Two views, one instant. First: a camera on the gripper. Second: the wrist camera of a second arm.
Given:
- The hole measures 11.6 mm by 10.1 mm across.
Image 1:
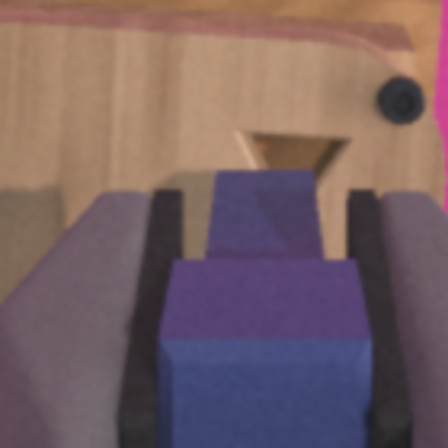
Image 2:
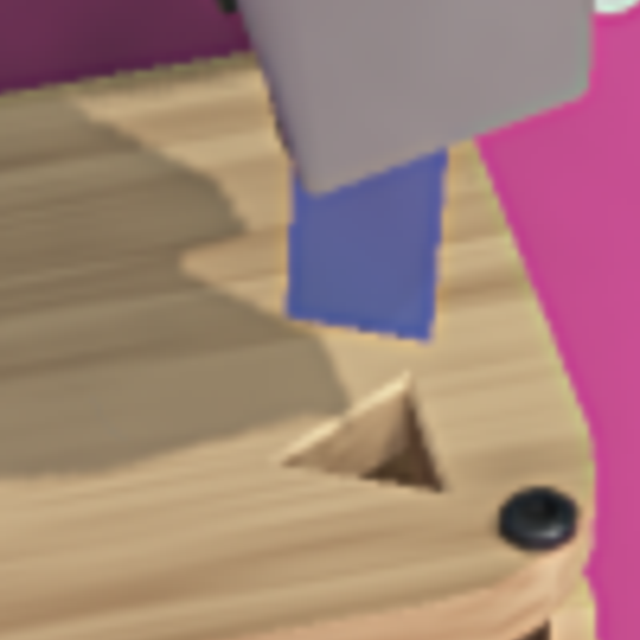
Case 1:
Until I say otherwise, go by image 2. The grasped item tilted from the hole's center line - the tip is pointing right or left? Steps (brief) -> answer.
Tip at (368, 308)
10 mm back along its center line: (377, 172)
If it were straight, that would be at (366, 173)
The difference has a component of 11.3 px right
At about 15.89 px/mm, that's 11.3 / 15.89 = 0.7 mm
Its tail end leans asin(0.7 / 10) = 4° that way, so its tip points left
So: left

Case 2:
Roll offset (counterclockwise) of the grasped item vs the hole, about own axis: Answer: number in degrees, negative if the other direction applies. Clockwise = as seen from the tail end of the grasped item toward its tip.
4

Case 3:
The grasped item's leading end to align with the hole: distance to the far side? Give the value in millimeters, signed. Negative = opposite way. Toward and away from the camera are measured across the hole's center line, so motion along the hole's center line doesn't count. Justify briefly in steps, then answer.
Image 2: tip at (368, 308), hole at (375, 442)
Image 1: tip at (264, 196), hole at (291, 167)
Let g be the gap along the axis, d the offset away from image 2's camera, and s the offset to the right in image 2
s ≈ -0.3 mm
In image 2 it looks 8.4 mm out along the axis: 0.79 g + 0.61 d = 8.4
In image 1 it looks -2.8 mm across the axis (right is positive): -0.95 d + 0.31 s = -2.8
Solving: g = 8.4 mm, d = 2.8 mm
So: -2.8

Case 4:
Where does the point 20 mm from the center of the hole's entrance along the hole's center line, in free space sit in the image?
(371, 177)

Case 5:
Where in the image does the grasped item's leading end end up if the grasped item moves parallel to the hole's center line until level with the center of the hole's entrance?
(370, 415)

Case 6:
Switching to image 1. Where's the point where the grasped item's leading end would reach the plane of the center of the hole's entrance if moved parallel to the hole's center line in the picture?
(265, 163)
